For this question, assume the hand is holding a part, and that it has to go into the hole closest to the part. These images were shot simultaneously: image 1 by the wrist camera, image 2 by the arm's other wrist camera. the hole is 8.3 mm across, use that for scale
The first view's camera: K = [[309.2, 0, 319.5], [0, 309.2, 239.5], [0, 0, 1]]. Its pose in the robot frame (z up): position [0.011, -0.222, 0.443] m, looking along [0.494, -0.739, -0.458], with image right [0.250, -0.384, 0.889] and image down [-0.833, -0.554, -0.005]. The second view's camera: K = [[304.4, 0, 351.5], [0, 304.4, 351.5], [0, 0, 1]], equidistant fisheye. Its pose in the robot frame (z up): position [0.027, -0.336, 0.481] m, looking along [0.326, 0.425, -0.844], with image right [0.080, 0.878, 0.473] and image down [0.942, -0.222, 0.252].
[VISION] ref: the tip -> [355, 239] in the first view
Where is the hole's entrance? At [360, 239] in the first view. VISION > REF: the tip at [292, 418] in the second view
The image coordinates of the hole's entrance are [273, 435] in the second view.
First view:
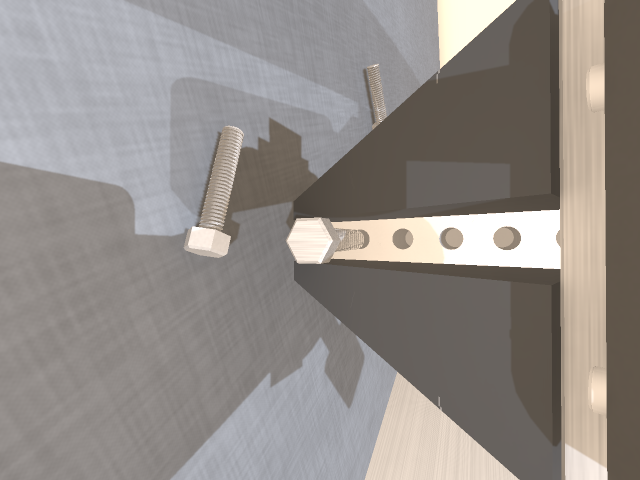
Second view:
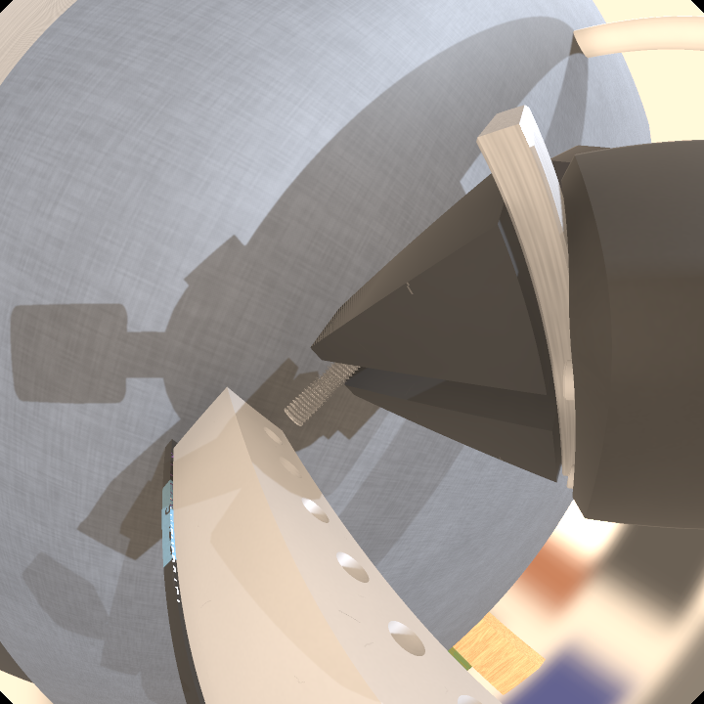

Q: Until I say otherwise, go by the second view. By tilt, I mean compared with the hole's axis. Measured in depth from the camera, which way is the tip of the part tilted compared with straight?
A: Away from the camera

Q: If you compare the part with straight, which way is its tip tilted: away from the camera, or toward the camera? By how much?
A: Away from the camera, 2.4 degrees

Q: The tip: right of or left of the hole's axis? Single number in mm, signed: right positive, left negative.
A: +1

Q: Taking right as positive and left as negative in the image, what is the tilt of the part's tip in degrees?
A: -2.0°

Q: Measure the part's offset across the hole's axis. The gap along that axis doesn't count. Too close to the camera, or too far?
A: Too close.

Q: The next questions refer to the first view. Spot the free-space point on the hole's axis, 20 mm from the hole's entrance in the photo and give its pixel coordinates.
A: [341, 240]

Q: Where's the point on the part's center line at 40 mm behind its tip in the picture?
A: [311, 240]

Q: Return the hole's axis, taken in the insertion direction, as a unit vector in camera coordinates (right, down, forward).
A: [0.46, -0.02, 0.89]

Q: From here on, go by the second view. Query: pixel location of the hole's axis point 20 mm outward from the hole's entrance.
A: [315, 390]

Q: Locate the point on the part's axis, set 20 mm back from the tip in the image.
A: [337, 373]

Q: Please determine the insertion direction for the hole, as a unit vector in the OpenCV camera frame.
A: [-0.68, 0.72, -0.16]

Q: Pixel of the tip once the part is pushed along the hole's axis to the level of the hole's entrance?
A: [274, 437]

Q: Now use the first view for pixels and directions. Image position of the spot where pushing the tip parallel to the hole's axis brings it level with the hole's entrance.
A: [362, 239]
